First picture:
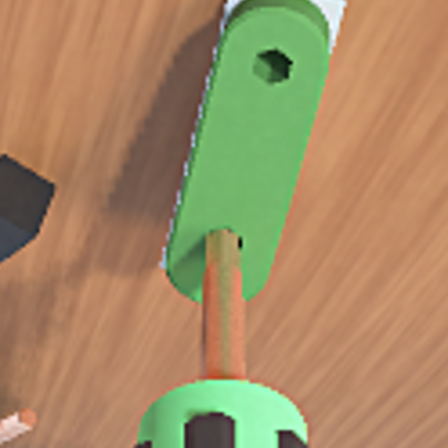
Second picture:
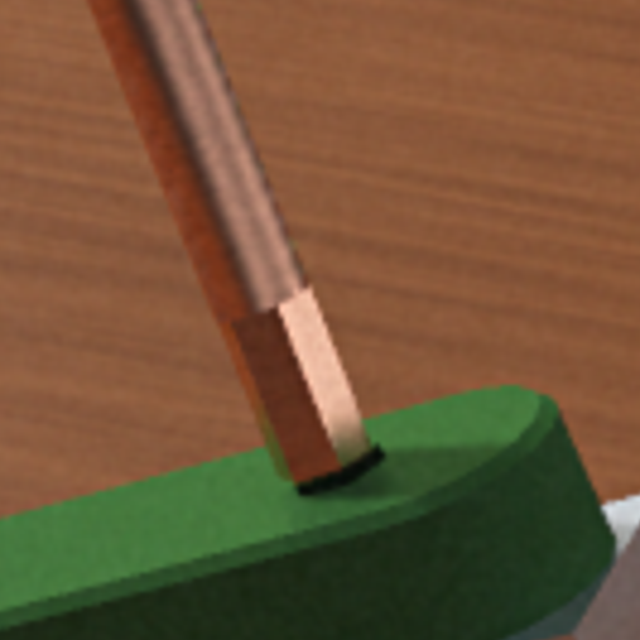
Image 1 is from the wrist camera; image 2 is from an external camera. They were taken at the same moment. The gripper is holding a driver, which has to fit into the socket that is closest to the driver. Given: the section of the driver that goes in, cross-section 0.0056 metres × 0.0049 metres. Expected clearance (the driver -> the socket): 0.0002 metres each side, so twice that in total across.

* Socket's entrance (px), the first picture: [224, 243]
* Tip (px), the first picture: [222, 242]
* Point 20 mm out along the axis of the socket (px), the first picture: [207, 315]
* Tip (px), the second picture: [328, 468]
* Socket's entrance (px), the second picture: [340, 470]
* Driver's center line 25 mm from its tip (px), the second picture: [161, 46]
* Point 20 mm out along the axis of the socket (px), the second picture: [190, 149]
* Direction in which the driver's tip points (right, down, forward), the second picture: [0.33, 0.91, 0.26]
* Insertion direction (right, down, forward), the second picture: [0.36, 0.86, 0.36]
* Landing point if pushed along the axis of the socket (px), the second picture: [331, 475]
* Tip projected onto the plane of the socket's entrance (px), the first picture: [222, 240]
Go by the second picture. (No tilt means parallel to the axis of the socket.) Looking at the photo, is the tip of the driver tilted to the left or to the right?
To the left.
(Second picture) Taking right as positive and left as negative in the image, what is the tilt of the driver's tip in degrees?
-3.4°
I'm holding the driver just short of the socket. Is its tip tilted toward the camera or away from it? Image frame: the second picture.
Toward the camera.
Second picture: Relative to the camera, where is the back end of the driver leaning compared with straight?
Away from the camera
